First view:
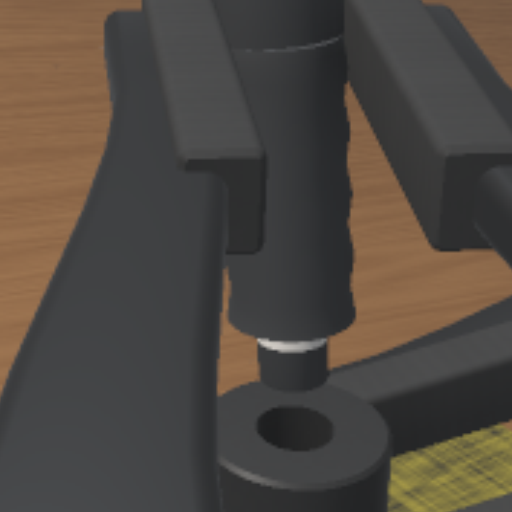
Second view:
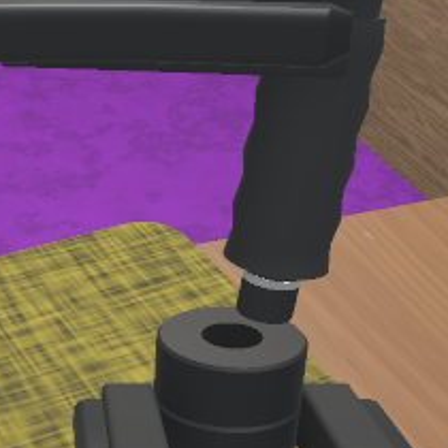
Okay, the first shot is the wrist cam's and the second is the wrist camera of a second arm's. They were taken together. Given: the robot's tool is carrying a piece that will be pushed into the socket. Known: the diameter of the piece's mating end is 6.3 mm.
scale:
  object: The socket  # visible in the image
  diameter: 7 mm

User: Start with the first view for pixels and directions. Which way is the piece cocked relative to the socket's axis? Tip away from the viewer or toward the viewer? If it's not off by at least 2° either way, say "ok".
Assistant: toward
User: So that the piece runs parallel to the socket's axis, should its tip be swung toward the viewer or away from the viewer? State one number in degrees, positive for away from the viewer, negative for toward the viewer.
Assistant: 5
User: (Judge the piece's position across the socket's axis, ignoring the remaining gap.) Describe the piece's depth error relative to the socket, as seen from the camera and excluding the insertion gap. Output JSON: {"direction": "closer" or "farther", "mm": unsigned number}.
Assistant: {"direction": "farther", "mm": 3.3}
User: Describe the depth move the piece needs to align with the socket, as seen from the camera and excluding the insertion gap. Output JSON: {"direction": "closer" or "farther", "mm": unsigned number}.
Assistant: {"direction": "closer", "mm": 3.3}
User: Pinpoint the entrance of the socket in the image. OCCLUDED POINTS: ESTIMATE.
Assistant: (295, 428)
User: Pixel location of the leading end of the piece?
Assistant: (293, 376)
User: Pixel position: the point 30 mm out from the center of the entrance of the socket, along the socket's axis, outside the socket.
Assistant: (306, 122)
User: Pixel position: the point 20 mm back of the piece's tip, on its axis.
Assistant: (285, 170)
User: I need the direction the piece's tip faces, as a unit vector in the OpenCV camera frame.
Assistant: [0.08, 0.96, 0.25]
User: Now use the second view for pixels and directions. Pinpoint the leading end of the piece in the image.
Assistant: (263, 313)
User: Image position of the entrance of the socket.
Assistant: (232, 335)
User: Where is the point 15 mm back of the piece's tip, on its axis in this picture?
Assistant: (293, 181)
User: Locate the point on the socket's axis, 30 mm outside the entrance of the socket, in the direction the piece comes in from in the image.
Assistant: (256, 64)
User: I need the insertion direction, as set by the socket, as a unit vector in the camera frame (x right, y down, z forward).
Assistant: [0.00, 0.87, 0.49]
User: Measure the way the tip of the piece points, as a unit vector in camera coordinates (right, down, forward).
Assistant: [-0.12, 0.88, 0.47]
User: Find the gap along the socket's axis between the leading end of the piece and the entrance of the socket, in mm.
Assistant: 3.3
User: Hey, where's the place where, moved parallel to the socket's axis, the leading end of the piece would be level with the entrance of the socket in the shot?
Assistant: (260, 339)
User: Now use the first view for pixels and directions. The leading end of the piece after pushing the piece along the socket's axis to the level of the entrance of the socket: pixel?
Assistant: (292, 407)
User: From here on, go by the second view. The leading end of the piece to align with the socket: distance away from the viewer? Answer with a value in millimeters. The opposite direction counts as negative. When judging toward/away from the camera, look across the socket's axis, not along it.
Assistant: 0.5
